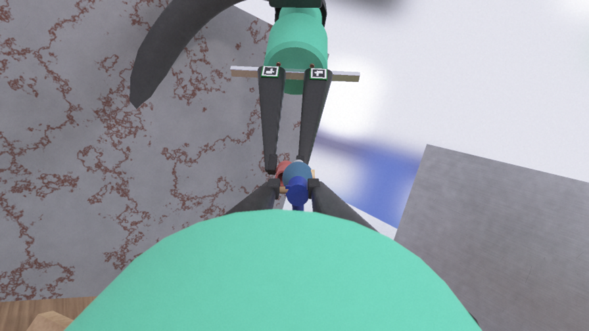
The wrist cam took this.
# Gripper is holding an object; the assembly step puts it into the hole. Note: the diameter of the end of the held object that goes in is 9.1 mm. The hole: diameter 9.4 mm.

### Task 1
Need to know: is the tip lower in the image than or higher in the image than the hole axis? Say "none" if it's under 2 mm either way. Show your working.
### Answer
Tip at [298, 165], hole at [283, 178]
Gap along the axis ≈ 0.7 mm
Pushed straight in, it lands at [298, 165]
Its miss has a component of 13.4 px up in the image
Scale that way ≈ 1.32 px/mm
Offset = 13.4 / 1.32 = 10.2 mm
=> higher

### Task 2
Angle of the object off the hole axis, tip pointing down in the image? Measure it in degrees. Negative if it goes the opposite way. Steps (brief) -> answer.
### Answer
Tip at [298, 165]
50 mm back along its center line: [298, 183]
If it were straight, that would be at [295, 184]
The difference has a component of 0.5 px up in the image
At about 1.65 px/mm, that's 0.5 / 1.65 = 0.3 mm
Its tail end leans asin(0.3 / 50) = 0° that way
=> 0

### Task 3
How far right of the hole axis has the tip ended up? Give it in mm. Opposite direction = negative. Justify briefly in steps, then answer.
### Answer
Tip at [298, 165], hole at [283, 178]
Gap along the axis ≈ 0.7 mm
Pushed straight in, it lands at [298, 165]
Its miss has a component of 15.0 px right
Scale that way ≈ 1.36 px/mm
Offset = 15.0 / 1.36 = 11.0 mm
=> 11.0

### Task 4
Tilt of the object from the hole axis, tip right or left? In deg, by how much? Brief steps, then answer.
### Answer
Tip at [298, 165]
50 mm back along its center line: [298, 183]
If it were straight, that would be at [295, 184]
The difference has a component of 2.2 px right
At about 1.71 px/mm, that's 2.2 / 1.71 = 1.3 mm
Its tail end leans asin(1.3 / 50) = 1° that way, so its tip points left
=> left, 1°
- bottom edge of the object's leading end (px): [298, 171]
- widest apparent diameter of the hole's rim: 13 px
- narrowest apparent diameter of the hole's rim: 12 px
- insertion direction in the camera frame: [0.04, -0.22, 0.98]
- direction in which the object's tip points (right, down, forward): [0.02, -0.21, 0.98]
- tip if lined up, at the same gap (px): [283, 178]
